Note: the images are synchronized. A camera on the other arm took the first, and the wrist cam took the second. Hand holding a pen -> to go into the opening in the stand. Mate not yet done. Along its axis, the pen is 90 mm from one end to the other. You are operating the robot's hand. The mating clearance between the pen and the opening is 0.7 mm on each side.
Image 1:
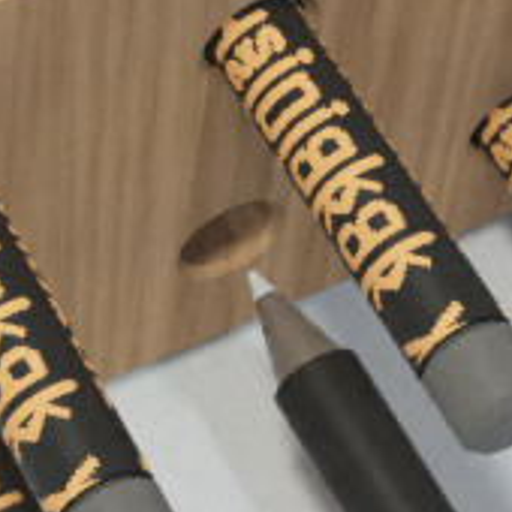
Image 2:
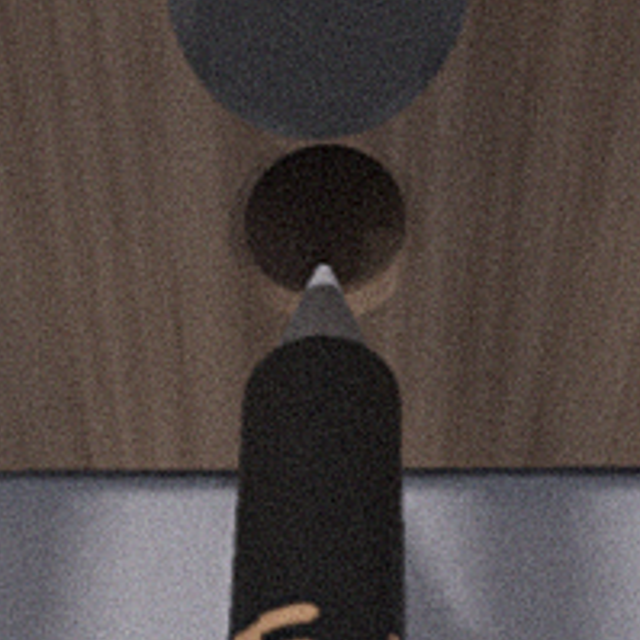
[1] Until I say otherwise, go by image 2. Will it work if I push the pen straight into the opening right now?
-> Yes. It's lined up and straight, so push it straight in.
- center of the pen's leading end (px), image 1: x=251, y=273
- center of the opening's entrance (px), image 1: x=230, y=240
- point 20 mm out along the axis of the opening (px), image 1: x=318, y=382
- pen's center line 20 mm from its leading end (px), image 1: x=340, y=417
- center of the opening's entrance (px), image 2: x=325, y=233
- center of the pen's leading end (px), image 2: x=323, y=272
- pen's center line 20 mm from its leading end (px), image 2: x=320, y=459
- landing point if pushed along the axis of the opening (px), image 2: x=324, y=232
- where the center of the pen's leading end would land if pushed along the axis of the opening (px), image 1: x=230, y=239
